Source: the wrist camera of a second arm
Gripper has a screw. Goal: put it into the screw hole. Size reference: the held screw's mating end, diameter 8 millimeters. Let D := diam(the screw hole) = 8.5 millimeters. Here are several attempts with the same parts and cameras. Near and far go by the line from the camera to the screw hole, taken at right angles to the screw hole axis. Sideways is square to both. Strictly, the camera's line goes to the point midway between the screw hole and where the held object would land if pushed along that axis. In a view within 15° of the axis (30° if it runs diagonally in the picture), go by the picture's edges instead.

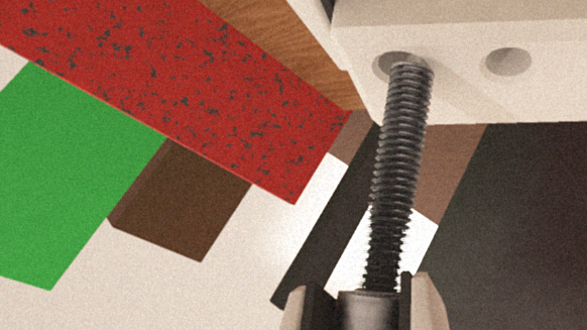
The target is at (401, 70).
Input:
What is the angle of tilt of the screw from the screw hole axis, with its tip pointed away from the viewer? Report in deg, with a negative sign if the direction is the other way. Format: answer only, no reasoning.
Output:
-13.6
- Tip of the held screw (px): (413, 70)

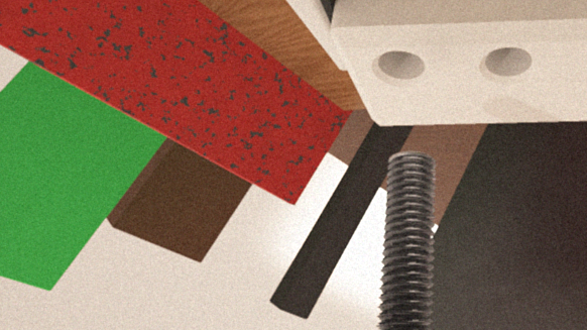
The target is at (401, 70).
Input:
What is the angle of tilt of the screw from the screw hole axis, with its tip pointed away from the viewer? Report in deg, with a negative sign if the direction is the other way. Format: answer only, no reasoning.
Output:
+0.2
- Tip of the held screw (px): (412, 161)

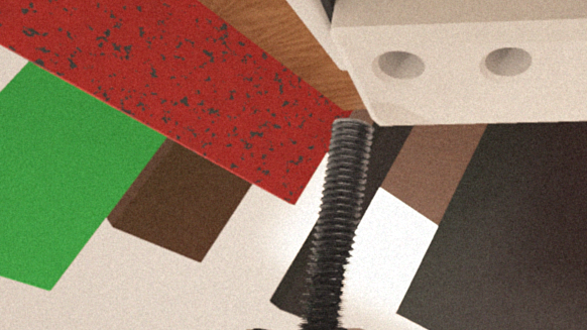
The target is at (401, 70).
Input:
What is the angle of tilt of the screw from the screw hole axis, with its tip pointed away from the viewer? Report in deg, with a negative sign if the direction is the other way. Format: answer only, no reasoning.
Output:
-9.6
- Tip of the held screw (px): (353, 125)

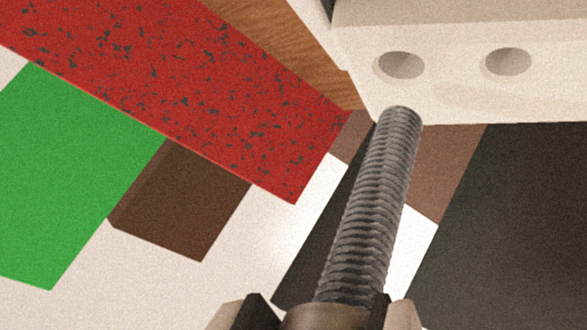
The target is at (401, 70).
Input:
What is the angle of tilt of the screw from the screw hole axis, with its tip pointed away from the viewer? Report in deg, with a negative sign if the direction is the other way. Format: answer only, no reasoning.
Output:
+20.6
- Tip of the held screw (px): (401, 122)

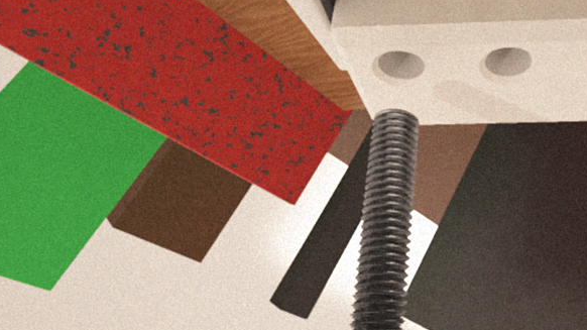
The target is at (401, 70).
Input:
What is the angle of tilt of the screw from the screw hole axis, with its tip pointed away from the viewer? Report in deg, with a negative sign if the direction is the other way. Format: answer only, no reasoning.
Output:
0.0
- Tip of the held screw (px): (396, 119)

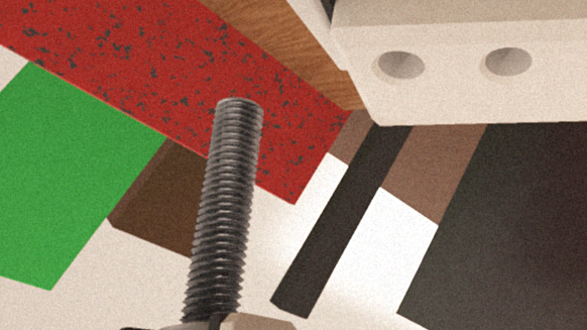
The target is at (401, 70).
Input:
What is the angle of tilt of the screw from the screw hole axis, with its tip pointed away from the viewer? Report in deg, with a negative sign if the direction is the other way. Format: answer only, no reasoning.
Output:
+2.9
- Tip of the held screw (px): (240, 108)

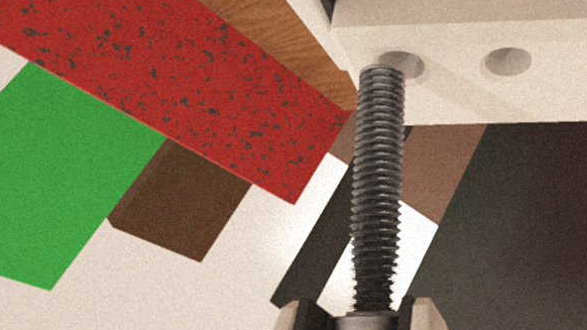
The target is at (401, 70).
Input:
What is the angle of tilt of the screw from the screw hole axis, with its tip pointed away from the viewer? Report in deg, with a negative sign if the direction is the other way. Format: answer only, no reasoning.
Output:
-8.6
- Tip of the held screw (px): (382, 74)

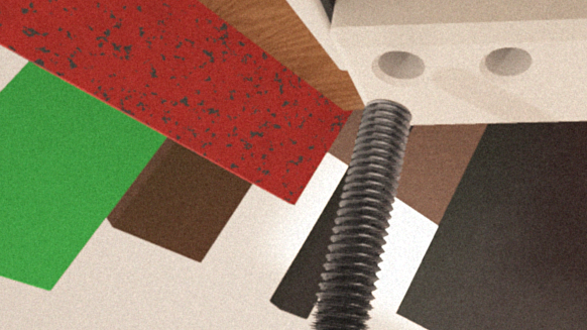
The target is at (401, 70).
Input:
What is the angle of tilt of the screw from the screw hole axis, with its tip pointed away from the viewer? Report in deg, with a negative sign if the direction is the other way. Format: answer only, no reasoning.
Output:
-1.3
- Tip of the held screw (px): (388, 111)
